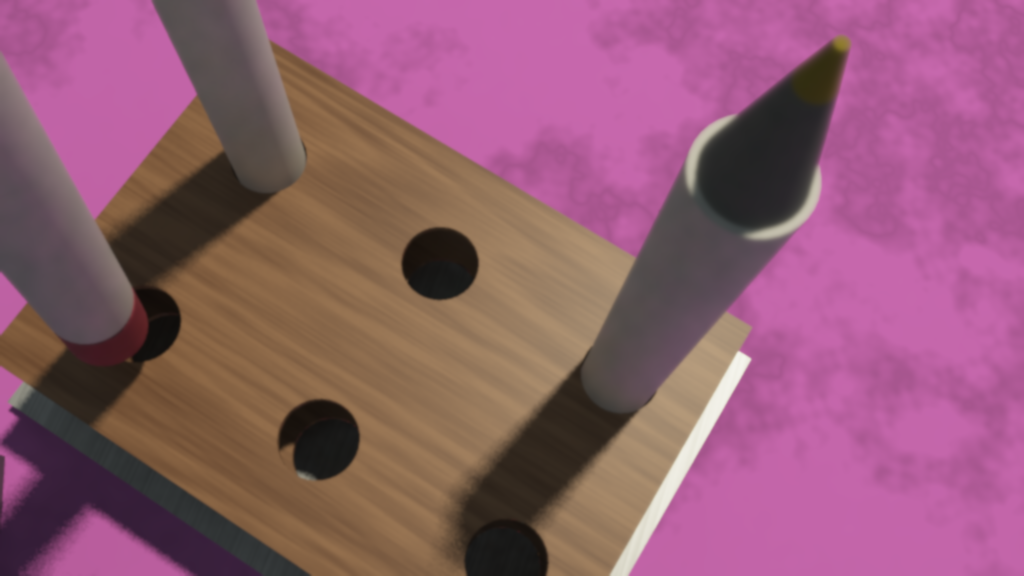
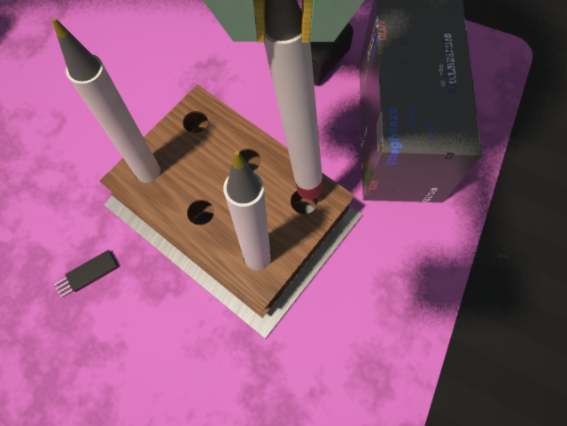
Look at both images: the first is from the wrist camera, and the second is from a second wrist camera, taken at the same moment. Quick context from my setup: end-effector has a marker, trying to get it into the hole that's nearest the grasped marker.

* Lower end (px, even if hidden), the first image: [107, 329]
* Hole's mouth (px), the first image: [140, 323]
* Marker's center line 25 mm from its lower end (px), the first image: [71, 277]
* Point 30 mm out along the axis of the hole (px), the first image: [81, 267]
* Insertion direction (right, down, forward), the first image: [-0.04, 0.30, 0.95]
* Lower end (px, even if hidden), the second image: [310, 187]
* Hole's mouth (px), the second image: [303, 201]
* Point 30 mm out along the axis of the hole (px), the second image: [306, 176]
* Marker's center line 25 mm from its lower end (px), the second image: [306, 166]
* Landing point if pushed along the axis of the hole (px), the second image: [309, 195]
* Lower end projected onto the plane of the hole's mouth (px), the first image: [124, 343]

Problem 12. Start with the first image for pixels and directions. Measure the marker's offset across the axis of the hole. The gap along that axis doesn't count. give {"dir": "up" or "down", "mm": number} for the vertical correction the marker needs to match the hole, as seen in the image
{"dir": "up", "mm": 4}

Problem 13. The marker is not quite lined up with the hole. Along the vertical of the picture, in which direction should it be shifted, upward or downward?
Upward

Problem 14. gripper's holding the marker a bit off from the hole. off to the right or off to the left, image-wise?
to the left

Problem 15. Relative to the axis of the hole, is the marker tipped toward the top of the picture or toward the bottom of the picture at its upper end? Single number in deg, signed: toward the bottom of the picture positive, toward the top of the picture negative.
-1

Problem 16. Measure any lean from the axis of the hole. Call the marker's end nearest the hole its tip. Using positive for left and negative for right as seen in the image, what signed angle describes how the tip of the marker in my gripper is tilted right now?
6°

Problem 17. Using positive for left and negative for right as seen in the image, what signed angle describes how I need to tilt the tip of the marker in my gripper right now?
-6°
